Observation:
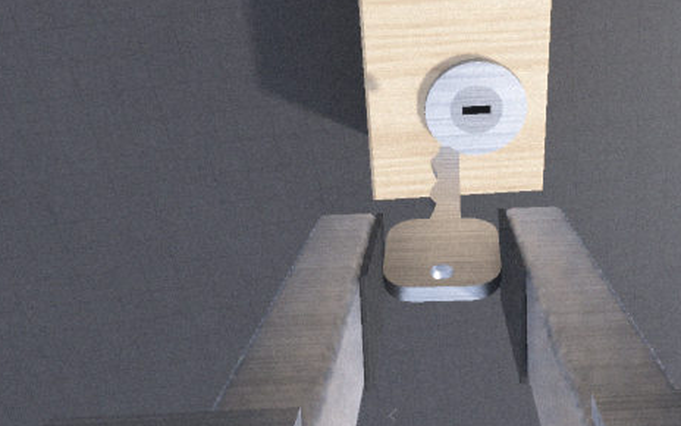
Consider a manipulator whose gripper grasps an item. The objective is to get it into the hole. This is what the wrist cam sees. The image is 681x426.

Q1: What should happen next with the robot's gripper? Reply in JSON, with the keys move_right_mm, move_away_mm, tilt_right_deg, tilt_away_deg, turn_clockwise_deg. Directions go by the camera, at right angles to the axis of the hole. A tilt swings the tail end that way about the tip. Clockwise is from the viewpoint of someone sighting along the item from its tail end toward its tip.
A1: {"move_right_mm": 9.1, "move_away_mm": -1.1, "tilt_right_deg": 5, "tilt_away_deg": 0, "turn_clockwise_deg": 0}
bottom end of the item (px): (443, 149)
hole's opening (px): (476, 109)
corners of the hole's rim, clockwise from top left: (462, 106), (491, 105), (490, 113), (462, 114)
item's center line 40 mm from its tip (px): (442, 259)
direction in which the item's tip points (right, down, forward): [-0.03, -0.47, 0.88]
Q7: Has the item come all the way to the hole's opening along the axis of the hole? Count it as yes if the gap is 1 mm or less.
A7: no
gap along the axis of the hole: 14.0 mm
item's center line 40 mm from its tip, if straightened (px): (461, 257)
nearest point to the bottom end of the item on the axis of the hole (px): (483, 136)
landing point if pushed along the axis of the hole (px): (439, 122)
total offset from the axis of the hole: 9.2 mm
